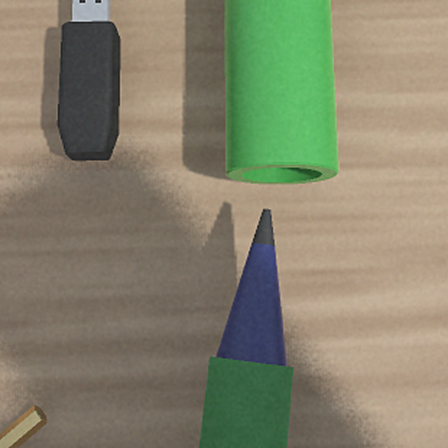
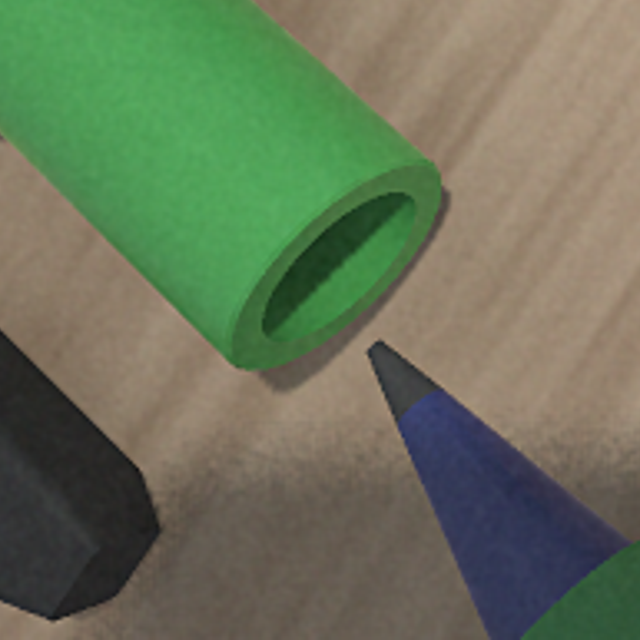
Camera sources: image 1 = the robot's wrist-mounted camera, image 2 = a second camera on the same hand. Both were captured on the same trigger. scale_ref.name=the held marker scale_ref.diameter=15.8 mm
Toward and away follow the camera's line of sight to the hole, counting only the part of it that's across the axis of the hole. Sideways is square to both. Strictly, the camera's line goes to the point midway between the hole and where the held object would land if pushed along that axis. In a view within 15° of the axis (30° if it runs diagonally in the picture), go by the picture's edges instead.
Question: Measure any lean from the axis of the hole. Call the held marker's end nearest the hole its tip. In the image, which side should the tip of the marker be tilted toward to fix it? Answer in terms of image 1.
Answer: Left
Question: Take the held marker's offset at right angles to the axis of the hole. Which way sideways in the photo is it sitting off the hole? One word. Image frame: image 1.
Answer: left
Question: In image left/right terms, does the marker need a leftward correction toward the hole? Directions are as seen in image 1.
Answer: No
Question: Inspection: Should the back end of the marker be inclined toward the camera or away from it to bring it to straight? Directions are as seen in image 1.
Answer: The back end should be inclined 3° away from the camera.
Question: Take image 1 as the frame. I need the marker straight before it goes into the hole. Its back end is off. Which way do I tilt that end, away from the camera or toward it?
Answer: Away from the camera.
